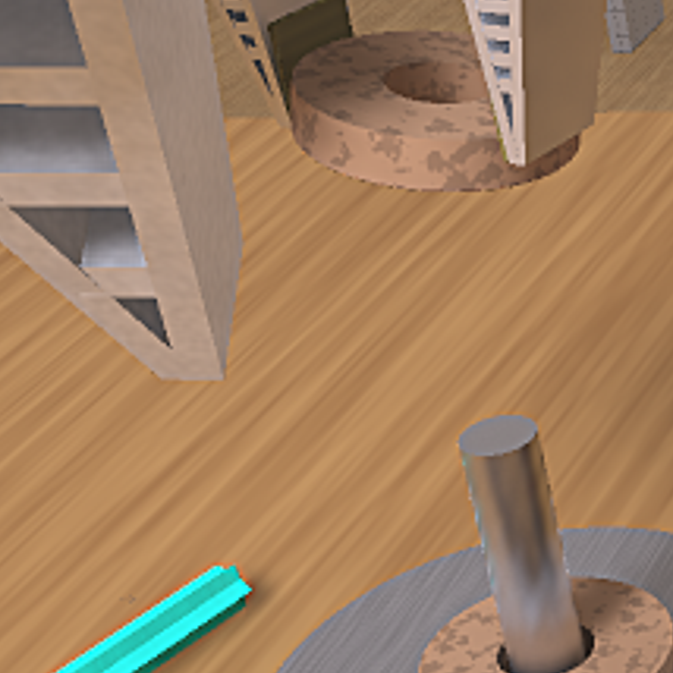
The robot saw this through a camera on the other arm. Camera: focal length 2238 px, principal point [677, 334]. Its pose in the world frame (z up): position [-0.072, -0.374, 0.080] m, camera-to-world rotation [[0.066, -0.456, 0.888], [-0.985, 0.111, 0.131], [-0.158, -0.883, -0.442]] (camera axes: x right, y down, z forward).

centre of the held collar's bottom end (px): [436, 133]
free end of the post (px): [497, 435]
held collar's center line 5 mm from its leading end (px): [438, 101]
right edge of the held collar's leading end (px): [578, 134]
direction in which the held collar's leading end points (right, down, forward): [-0.09, 0.88, 0.46]
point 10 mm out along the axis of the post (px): [484, 378]
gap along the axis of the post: 48 mm
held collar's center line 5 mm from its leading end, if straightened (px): [429, 101]
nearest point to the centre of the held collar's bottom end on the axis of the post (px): [432, 144]
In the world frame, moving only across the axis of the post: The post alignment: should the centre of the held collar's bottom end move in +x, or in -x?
-x
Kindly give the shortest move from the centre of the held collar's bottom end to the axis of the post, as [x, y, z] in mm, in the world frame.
[-4.5, -0.1, 0.0]
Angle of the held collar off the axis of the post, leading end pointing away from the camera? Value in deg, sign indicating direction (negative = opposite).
4
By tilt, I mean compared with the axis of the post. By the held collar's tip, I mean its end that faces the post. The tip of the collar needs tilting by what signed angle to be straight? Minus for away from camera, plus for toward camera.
+4°
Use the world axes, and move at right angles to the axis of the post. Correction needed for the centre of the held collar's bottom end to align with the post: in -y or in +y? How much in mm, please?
0 mm
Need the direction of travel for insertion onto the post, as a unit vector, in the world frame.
[0.00, 0.00, -1.00]
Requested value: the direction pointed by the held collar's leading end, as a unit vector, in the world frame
[0.01, 0.25, -0.97]
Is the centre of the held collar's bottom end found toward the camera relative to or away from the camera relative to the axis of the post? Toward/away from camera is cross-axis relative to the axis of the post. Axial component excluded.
away
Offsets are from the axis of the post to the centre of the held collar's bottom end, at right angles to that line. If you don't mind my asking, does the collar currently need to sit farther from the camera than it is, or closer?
closer
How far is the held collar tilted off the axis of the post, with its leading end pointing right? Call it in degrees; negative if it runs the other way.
-14
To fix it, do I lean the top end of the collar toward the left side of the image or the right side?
Left side
